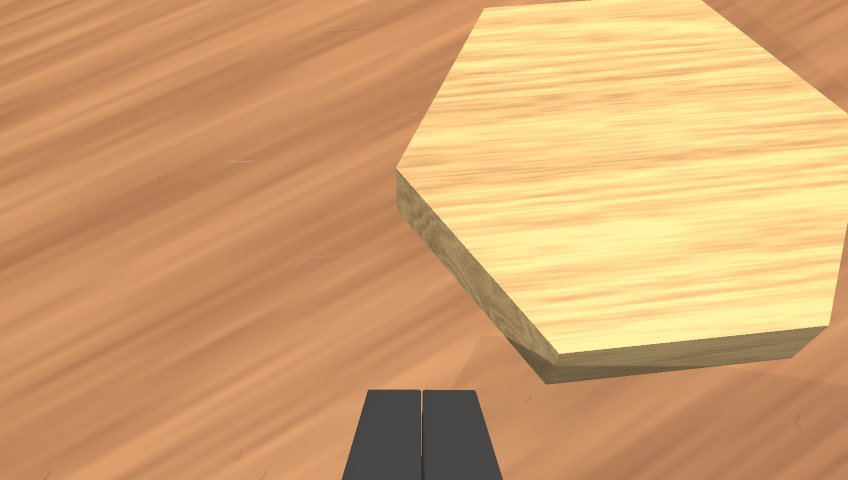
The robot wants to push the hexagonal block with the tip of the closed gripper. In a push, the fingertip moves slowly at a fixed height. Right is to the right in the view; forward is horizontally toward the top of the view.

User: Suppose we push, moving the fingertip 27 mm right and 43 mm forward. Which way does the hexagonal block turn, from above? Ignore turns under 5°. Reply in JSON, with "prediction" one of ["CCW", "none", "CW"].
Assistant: {"prediction": "none"}
